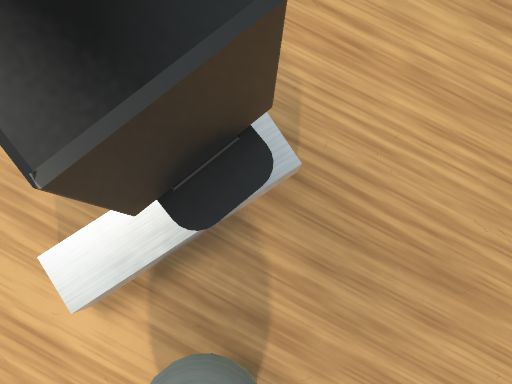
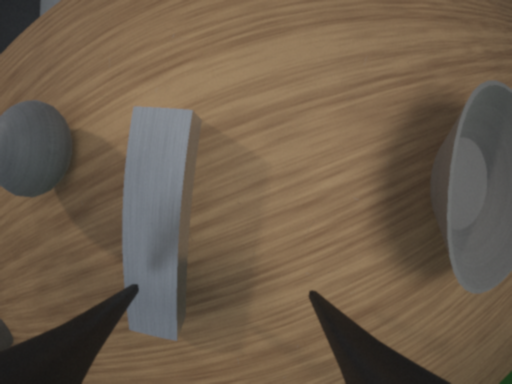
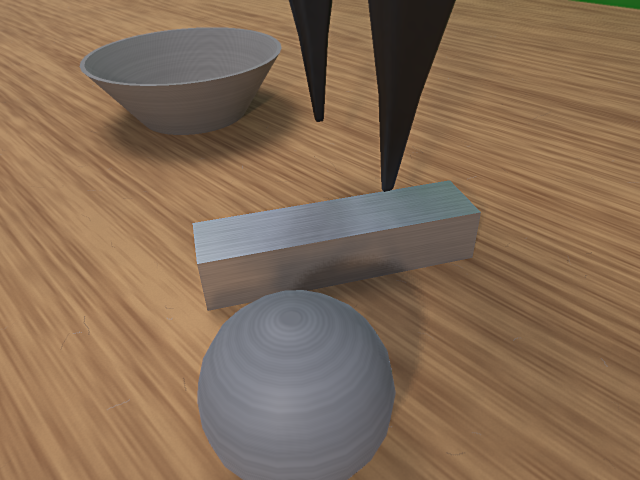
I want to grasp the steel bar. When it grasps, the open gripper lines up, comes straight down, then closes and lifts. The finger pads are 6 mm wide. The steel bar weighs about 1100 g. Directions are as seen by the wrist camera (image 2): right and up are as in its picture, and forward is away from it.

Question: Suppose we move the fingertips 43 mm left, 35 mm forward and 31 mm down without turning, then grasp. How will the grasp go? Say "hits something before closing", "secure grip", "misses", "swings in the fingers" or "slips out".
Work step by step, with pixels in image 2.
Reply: Open fingertips: (114, 301) and (233, 313)
Their height above the table: 9 mm
Way in: clear.
The fingers overlap it by 20 mm from their tips.
Width at the pads: 34 mm
Once gripped, the pads press on it head-on.
Weight: about 1100 g
Center of mass: (157, 231), 61 mm horizontally from the middle of where it's gripped
That's more twist than the pads can resist.
Answer: swings in the fingers

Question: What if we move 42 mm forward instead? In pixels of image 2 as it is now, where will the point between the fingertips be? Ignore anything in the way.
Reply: (229, 269)

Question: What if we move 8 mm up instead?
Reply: (220, 281)

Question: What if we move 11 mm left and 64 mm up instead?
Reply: (196, 169)

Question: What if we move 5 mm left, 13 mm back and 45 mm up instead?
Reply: (203, 210)
